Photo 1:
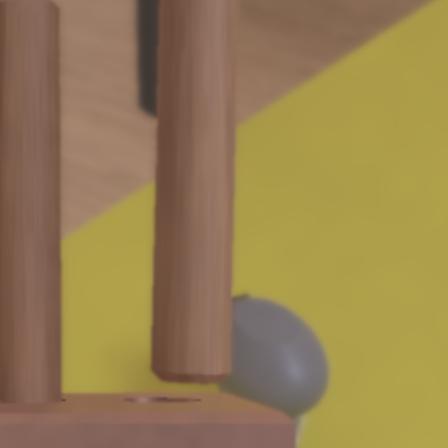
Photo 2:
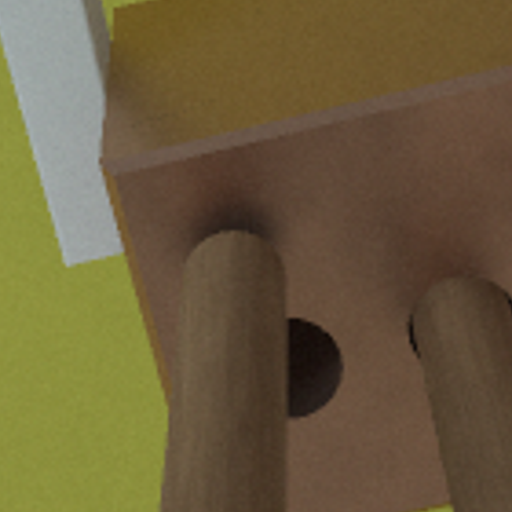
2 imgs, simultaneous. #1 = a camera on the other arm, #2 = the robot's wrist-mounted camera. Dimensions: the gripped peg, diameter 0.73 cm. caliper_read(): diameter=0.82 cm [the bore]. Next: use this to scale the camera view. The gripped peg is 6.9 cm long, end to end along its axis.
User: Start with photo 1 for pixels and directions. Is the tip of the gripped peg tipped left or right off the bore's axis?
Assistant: Left
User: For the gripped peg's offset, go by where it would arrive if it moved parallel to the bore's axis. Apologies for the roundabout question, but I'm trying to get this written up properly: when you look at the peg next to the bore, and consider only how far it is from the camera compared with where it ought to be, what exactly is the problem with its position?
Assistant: It's too close to the camera
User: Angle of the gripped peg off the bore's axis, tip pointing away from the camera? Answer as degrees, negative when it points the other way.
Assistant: 1
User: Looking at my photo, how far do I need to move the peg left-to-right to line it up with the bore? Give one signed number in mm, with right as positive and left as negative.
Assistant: -3 mm
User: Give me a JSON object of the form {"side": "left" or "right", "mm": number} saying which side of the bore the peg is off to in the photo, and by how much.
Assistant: {"side": "right", "mm": 3}
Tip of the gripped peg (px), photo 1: (189, 381)
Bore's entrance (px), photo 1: (160, 399)
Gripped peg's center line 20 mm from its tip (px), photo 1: (195, 163)
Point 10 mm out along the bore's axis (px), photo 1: (159, 298)
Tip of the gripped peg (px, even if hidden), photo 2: (235, 274)
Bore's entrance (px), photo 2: (287, 368)
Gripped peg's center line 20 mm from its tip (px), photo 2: (229, 396)
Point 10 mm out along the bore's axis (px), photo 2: (293, 433)
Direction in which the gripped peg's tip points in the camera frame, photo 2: [0.02, -0.26, 0.96]
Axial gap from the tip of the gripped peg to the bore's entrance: 2 mm
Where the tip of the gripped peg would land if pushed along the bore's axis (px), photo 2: (234, 261)
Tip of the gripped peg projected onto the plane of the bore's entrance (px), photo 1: (190, 405)
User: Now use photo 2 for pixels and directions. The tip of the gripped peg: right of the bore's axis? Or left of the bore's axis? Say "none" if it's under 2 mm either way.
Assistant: Left
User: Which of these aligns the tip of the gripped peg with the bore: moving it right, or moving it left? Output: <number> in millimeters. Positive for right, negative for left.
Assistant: 3
